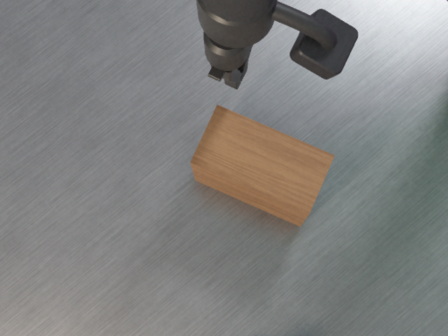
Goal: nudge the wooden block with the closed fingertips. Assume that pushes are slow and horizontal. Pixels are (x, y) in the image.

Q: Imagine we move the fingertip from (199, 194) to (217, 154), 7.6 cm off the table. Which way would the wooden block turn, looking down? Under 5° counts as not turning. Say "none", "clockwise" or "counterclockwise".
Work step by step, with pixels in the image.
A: In the image, it goes mostly up.
The center of mass is at (260, 168). Projected to the push's height, it's at (261, 163).
The push's line passes left of the center of mass.
Pushing up, left of the center of mass, turns it clockwise.
Answer: clockwise
